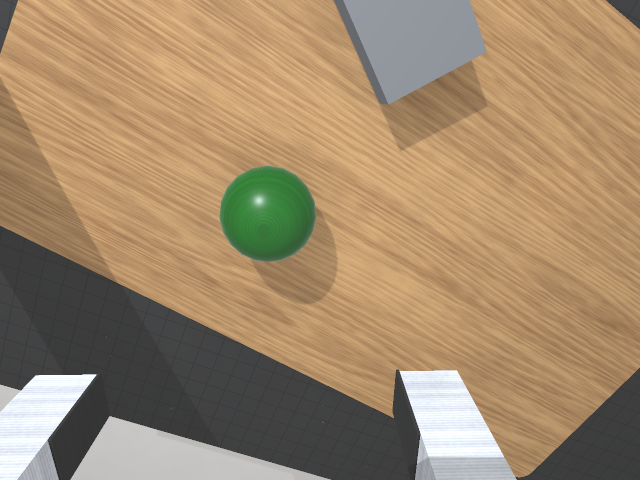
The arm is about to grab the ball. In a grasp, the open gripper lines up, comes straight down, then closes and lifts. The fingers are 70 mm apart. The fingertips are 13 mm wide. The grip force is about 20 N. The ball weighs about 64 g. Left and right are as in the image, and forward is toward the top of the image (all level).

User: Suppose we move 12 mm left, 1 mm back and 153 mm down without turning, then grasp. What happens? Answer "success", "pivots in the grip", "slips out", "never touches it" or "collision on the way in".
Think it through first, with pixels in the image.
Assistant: Open fingertips: [205, 218] and [321, 218]
Their height above the table: 36 mm
Way in: clear.
The fingers overlap it by 23 mm from their tips.
Width at the pads: 56 mm
Once gripped, the pads press on it about 10° from head-on.
Weight: about 64 g
Center of mass: [268, 214], 1 mm horizontally from the middle of where it's gripped
The pads can hold that.
Answer: success
